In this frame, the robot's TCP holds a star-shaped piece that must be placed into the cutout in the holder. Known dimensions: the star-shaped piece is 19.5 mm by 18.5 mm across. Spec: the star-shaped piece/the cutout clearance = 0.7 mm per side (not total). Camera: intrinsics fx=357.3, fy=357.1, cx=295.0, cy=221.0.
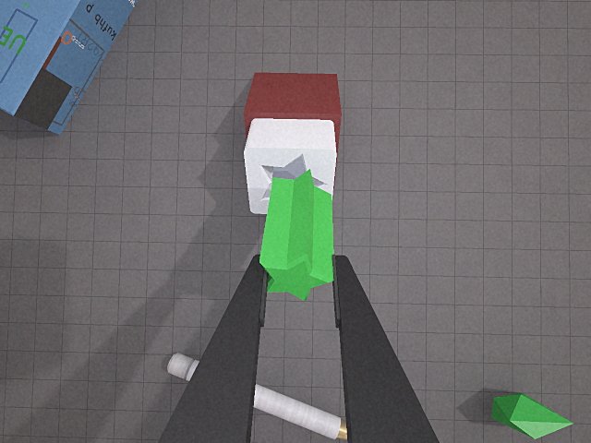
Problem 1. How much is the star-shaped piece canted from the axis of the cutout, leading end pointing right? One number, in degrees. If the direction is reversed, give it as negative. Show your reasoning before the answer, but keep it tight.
Leading end at (299,191)
30 mm back along its center line: (294,263)
If it were straight, that would be at (296,264)
The difference has a component of 2.1 px left
At about 3.83 px/mm, that's 2.1 / 3.83 = 0.5 mm
Its rear end leans asin(0.5 / 30) = 1° that way, so its leading end points right
Final answer: 1

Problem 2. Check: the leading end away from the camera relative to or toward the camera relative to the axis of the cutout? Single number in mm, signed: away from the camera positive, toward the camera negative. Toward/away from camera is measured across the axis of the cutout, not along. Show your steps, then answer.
Leading end at (299,191), cutout at (290,184)
Gap along the axis ≈ 7.0 mm
Pushed straight in, it lands at (300,178)
Its miss has a component of 5.9 px toward the camera
Scale that way ≈ 2.36 px/mm
Offset = 5.9 / 2.36 = 2.5 mm
Final answer: -2.5

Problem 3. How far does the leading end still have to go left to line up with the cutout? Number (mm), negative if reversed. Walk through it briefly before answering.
Leading end at (299,191), cutout at (290,184)
Gap along the axis ≈ 7.0 mm
Pushed straight in, it lands at (300,178)
Its miss has a component of 9.6 px right
Scale that way ≈ 2.95 px/mm
Offset = 9.6 / 2.95 = 3.3 mm
Final answer: 3.3
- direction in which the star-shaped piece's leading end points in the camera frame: [0.05, -0.69, 0.72]
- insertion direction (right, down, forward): [0.03, -0.69, 0.72]
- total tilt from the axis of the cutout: 1 deg
